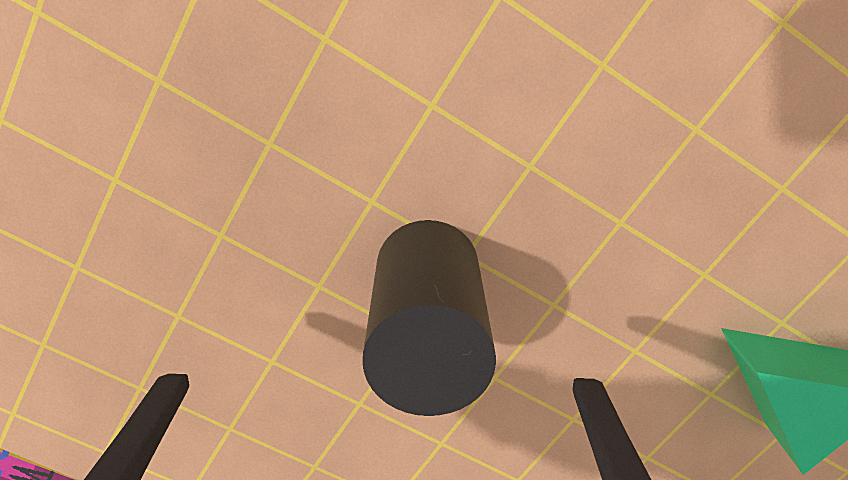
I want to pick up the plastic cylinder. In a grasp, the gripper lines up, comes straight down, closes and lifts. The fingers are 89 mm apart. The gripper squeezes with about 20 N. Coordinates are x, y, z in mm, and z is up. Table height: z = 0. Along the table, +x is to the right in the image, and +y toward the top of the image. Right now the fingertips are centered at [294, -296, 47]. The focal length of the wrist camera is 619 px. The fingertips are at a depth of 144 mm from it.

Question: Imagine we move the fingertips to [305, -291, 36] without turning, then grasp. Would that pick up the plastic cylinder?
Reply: Yes.
